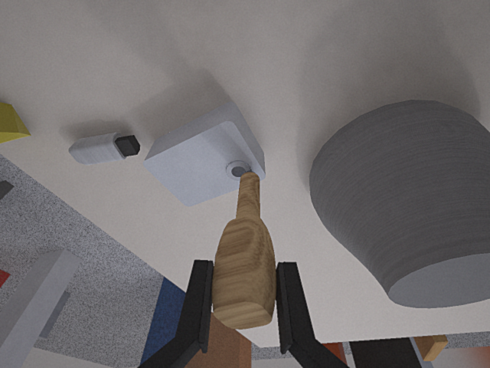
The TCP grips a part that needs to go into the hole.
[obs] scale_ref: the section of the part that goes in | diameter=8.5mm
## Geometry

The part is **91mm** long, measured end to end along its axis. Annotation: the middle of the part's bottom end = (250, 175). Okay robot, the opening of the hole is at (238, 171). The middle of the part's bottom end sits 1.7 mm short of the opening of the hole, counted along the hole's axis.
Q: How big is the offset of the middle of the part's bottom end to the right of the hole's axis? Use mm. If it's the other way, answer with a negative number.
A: 7.9
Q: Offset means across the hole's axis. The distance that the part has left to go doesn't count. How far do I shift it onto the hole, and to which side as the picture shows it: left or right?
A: 7.9 mm to the left
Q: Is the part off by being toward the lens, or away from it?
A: Away from the lens, 1.6 mm.
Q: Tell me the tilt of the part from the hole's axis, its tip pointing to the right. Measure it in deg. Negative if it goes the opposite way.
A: 2
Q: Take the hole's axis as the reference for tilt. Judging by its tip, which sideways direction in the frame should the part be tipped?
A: Left
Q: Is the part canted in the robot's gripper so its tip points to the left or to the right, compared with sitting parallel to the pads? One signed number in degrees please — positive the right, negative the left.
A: 3
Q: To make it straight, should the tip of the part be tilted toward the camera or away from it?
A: The tip should be tilted 8° toward the camera.
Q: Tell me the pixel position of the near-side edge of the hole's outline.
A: (238, 166)
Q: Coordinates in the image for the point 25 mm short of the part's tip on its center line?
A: (248, 199)
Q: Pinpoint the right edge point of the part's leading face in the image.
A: (256, 175)
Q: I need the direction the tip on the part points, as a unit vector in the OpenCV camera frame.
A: [0.05, -0.58, 0.81]
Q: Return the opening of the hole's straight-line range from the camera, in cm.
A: 15.7 cm
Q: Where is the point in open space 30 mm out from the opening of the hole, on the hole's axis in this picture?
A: (236, 205)
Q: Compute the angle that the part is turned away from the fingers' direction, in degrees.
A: 8°
